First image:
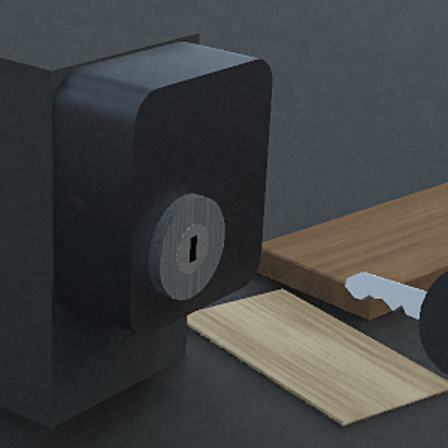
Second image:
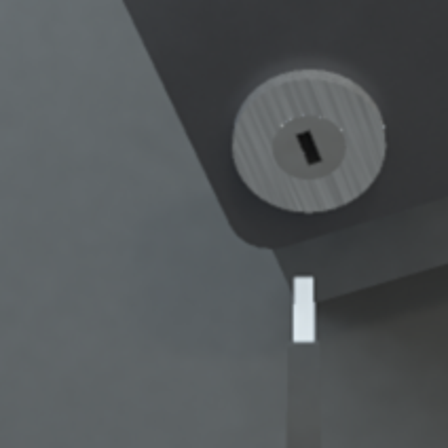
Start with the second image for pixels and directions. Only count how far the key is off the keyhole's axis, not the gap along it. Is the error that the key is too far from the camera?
No
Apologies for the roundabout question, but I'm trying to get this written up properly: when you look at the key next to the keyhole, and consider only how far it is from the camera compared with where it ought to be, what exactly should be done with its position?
Move it farther from the camera
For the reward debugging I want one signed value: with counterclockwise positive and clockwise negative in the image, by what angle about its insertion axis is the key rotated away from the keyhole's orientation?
-20°
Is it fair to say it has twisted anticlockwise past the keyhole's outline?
No
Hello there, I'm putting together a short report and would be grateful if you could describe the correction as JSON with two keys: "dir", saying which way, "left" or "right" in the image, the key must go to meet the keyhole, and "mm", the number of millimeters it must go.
{"dir": "right", "mm": 1.4}
